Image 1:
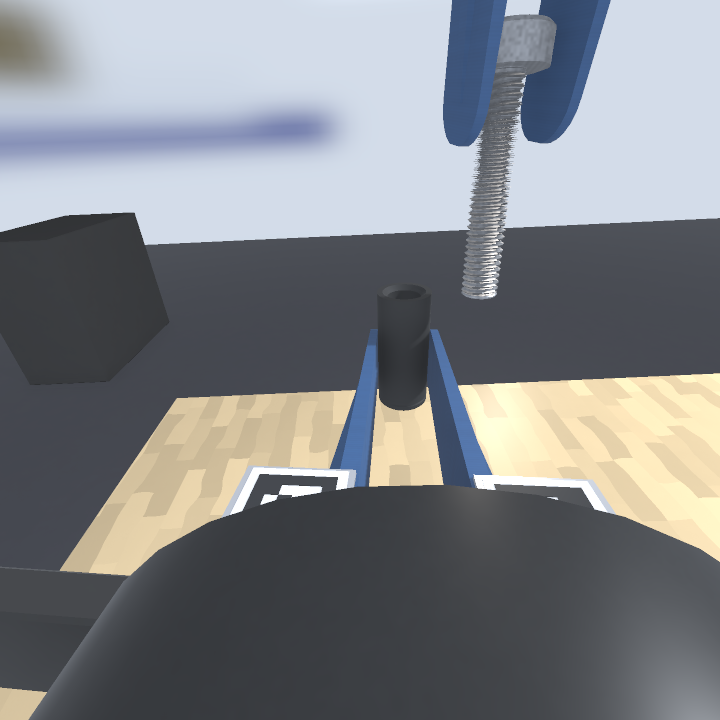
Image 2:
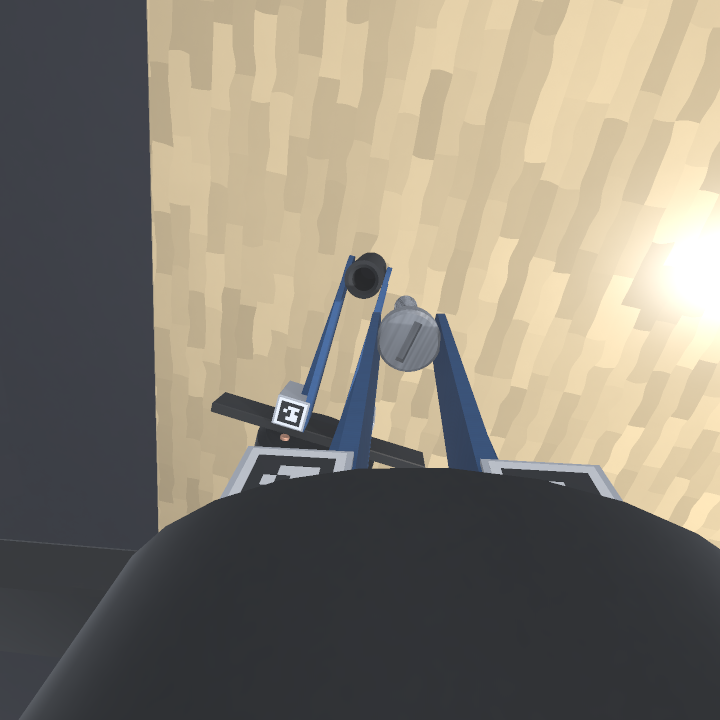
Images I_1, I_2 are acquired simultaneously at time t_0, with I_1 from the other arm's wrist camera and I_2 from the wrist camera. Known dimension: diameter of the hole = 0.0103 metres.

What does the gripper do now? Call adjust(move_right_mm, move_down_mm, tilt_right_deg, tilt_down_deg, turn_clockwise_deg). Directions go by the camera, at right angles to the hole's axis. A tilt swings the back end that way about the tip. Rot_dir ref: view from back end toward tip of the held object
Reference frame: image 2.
adjust(-18.8, -11.1, -1, 2, 0)
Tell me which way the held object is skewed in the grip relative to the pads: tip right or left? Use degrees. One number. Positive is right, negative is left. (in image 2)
0
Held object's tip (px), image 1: x=478, y=294
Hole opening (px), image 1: x=404, y=291
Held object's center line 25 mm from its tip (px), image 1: x=489, y=200
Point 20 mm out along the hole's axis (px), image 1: x=405, y=223
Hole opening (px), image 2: x=363, y=279
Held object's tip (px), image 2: x=405, y=306
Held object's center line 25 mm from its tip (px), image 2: x=406, y=318
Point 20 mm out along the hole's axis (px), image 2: x=358, y=287
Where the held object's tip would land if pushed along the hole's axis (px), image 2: x=405, y=305
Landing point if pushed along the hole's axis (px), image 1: x=478, y=297
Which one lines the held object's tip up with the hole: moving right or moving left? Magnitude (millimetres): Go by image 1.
21.7 mm left
